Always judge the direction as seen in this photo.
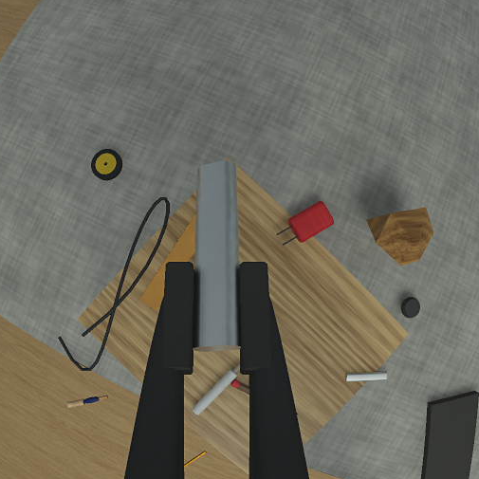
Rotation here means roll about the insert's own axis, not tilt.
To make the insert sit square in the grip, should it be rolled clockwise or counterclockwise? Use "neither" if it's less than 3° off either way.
Clockwise
